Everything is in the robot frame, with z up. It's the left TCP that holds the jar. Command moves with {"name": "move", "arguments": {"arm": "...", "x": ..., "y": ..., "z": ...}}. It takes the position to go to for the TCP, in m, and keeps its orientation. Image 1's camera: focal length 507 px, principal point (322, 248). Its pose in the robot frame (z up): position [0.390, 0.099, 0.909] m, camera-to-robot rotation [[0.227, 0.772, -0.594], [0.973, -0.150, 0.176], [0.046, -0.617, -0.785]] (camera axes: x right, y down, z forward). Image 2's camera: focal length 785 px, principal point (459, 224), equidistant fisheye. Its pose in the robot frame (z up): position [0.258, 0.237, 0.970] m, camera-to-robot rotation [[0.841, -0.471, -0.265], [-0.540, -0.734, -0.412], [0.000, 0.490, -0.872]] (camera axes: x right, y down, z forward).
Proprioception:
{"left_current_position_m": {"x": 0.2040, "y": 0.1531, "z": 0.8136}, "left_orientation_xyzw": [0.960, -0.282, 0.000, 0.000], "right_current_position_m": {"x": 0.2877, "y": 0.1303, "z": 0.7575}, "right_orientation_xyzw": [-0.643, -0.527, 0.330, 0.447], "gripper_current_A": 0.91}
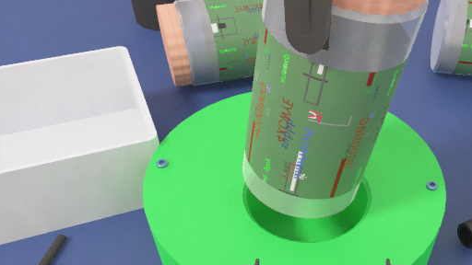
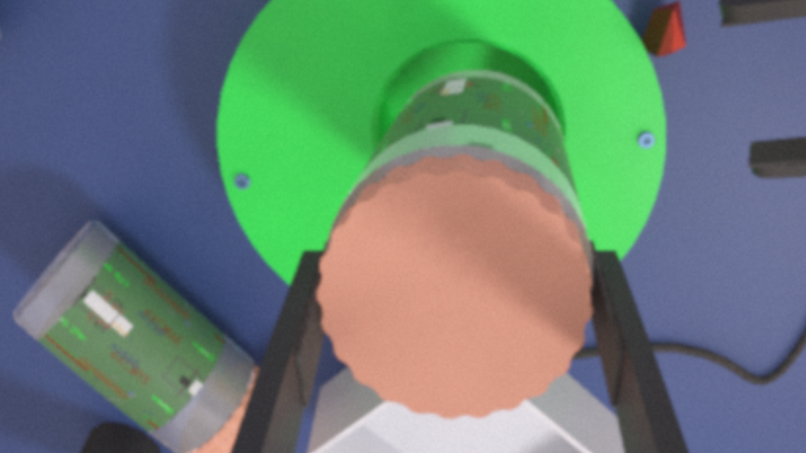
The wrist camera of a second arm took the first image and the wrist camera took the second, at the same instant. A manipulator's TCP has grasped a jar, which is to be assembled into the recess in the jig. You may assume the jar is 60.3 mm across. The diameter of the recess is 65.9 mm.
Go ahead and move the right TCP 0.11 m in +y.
{"name": "move", "arguments": {"arm": "right", "x": 0.2877, "y": 0.2403, "z": 0.7575}}
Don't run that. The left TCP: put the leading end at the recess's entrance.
{"name": "move", "arguments": {"arm": "left", "x": 0.2035, "y": 0.1572, "z": 0.8008}}
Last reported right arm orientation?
[-0.643, -0.527, 0.330, 0.447]
